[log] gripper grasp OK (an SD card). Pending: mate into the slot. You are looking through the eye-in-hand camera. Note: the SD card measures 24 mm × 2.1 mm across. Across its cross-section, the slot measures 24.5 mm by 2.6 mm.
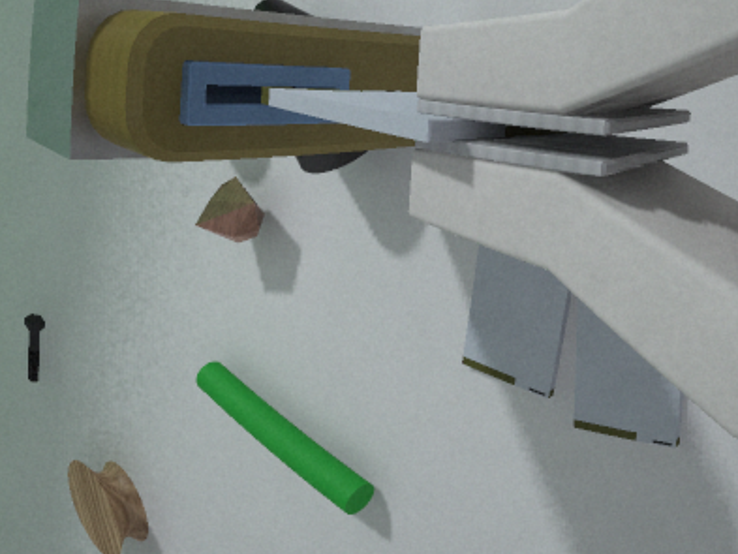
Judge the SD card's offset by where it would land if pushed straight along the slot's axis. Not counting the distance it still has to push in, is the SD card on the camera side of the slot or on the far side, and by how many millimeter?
On the camera side, 1.2 mm.
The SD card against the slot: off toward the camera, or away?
toward the camera
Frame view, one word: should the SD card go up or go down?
down
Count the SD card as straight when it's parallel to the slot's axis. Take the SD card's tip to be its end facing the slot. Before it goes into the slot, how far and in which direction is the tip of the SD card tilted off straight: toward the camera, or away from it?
10.2° away from the camera
